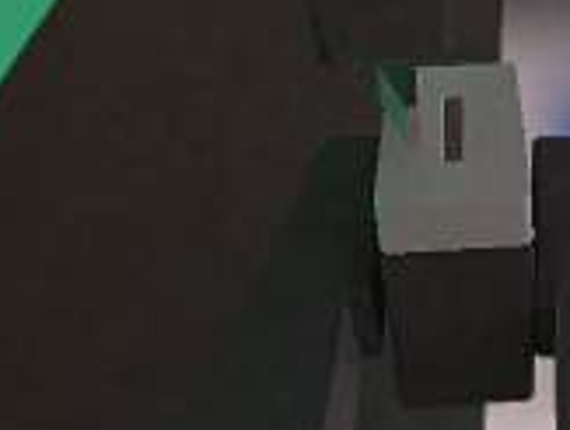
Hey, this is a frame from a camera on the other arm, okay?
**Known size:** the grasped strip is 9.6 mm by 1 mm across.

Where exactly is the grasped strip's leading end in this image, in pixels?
(399, 124)
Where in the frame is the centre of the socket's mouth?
(452, 126)
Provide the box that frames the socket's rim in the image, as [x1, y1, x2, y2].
[444, 95, 462, 160]
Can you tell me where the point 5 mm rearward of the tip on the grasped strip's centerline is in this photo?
(395, 72)
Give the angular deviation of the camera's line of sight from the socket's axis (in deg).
55.7°
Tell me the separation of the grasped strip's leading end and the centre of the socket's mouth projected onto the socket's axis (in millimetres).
2 mm
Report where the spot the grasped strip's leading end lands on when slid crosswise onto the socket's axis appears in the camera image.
(451, 110)
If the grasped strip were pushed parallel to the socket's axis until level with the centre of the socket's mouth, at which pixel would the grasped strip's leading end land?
(401, 140)
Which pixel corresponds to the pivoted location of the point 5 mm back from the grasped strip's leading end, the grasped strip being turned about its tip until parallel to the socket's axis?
(395, 75)
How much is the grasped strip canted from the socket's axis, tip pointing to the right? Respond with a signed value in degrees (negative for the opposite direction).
-0.4
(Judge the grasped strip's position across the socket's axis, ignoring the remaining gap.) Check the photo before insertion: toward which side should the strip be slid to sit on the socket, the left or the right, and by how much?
The right, 5 mm
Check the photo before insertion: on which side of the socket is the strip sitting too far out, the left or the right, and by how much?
The left, 5 mm
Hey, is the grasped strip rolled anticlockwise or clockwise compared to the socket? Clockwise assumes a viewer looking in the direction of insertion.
anticlockwise
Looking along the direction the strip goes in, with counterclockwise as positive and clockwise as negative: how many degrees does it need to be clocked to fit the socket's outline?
-18.8°
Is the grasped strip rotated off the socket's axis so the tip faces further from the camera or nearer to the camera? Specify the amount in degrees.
nearer, 5.7°
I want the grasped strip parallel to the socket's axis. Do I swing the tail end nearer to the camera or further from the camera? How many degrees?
nearer, 5.7°
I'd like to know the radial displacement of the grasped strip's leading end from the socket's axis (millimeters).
5 mm
